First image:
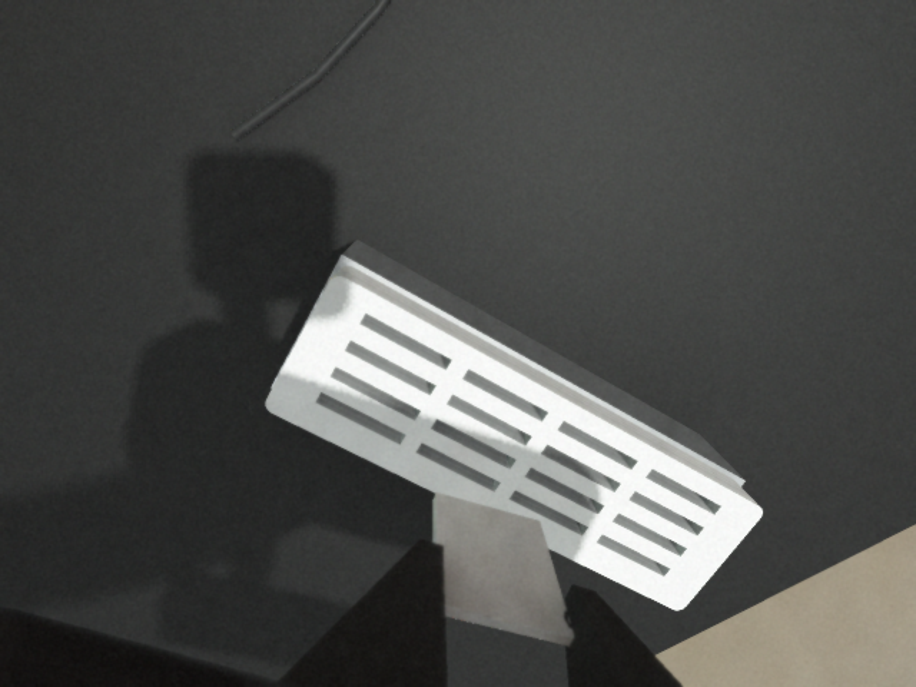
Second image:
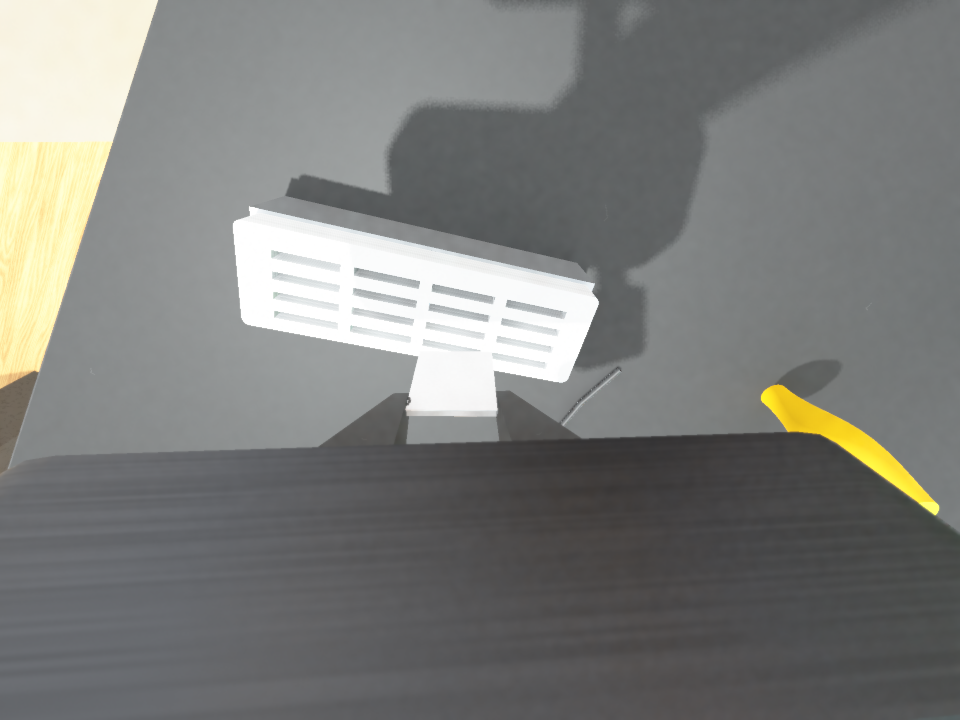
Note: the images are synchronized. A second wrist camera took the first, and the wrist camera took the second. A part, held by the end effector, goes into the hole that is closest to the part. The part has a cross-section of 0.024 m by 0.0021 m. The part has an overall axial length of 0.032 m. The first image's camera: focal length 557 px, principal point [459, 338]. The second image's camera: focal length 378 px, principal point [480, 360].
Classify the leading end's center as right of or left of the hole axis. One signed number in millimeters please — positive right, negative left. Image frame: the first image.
0.8

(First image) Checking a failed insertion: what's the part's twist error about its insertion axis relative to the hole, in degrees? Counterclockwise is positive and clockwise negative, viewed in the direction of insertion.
12°

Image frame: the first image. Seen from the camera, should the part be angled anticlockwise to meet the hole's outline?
No

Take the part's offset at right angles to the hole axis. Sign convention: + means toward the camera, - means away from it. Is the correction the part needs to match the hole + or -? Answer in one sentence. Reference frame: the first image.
The correction is -.

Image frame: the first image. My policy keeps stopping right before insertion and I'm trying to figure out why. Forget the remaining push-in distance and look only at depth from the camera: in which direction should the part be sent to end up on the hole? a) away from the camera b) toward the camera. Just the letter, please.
a

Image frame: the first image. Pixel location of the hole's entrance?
[474, 444]

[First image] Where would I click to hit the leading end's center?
[486, 510]

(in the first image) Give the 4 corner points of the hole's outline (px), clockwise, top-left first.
[436, 418], [516, 459], [509, 469], [430, 428]

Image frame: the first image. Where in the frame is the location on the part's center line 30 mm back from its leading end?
[503, 616]

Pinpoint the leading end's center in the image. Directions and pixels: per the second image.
[455, 353]

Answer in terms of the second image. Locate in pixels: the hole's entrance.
[459, 313]

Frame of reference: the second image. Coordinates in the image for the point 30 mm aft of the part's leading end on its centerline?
[451, 408]

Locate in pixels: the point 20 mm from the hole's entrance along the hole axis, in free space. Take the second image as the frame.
[457, 335]

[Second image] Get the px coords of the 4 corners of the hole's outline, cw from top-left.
[429, 303], [490, 315], [488, 322], [427, 310]

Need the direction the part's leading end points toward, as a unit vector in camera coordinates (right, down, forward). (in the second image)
[-0.02, -0.50, 0.86]

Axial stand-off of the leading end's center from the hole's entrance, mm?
31.8 mm

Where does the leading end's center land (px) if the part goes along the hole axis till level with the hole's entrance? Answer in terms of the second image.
[458, 315]

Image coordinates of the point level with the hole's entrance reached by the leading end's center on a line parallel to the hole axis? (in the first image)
[476, 441]

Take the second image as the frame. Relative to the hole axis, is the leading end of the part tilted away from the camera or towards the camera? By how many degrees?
0°
